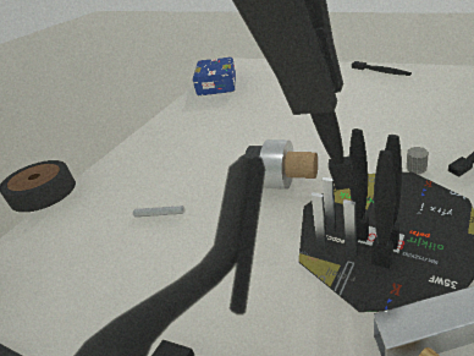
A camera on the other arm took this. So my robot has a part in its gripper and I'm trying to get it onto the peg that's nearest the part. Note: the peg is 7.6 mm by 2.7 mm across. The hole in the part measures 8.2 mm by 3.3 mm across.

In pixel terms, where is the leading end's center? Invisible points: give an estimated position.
(346, 184)

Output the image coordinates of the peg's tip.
(349, 202)

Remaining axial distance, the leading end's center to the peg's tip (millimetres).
13.3 mm

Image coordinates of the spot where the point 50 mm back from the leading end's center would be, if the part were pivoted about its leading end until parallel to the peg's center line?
(343, 108)

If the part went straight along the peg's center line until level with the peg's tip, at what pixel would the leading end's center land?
(347, 202)

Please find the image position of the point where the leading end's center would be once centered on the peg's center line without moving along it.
(348, 185)

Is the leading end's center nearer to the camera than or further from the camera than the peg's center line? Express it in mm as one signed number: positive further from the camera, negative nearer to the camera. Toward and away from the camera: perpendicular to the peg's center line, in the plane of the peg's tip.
0.2

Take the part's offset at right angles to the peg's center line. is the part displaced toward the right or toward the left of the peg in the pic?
toward the left

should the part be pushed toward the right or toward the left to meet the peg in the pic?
toward the right

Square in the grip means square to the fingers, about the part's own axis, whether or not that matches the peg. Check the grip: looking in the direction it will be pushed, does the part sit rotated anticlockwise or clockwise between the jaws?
It sits rotated anticlockwise between the jaws.

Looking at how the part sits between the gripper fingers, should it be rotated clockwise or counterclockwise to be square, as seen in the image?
Clockwise

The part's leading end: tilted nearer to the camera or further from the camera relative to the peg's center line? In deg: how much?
Further, 6°

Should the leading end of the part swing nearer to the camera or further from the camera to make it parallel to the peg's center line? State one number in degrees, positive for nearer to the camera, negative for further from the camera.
6

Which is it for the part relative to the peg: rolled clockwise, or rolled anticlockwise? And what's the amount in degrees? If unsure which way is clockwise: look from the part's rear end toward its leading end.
Anticlockwise, 18°

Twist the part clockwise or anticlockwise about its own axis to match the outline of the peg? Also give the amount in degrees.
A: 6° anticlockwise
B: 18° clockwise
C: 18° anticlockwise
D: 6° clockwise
B

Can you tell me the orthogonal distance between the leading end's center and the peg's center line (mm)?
1.5 mm
